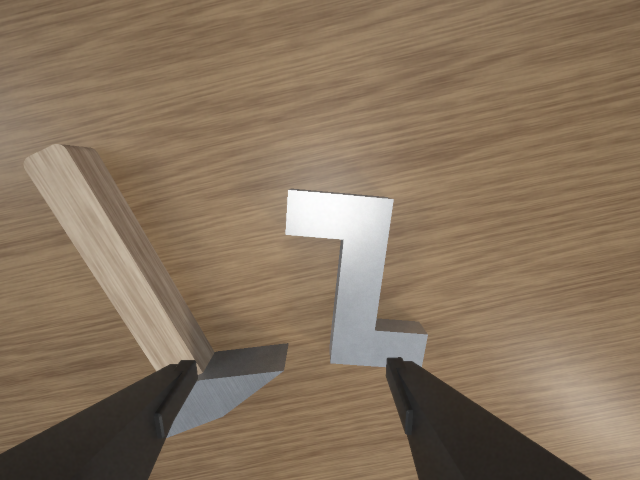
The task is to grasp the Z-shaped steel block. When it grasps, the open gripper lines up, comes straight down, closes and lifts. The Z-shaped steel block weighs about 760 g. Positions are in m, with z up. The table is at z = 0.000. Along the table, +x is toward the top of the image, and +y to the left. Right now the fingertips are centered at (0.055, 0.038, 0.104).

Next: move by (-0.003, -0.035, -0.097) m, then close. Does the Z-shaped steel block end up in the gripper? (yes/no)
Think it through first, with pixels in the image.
Open fingertips: (304, 280) and (403, 279)
Their height above the table: 0.007 m
Way in: clear.
The fingers overlap it by 0.011 m from their tips.
Width at the pads: 0.028 m
Once gripped, the pads press on it about 5° from head-on.
Weight: about 760 g
Center of mass: (358, 281), 0.001 m horizontally from the middle of where it's gripped
The pads can hold that.
Answer: yes

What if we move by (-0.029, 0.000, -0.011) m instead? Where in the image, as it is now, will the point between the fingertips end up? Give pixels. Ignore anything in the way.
(295, 409)

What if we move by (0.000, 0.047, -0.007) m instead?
(172, 356)

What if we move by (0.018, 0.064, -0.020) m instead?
(142, 300)

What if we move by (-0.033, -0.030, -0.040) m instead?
(356, 372)
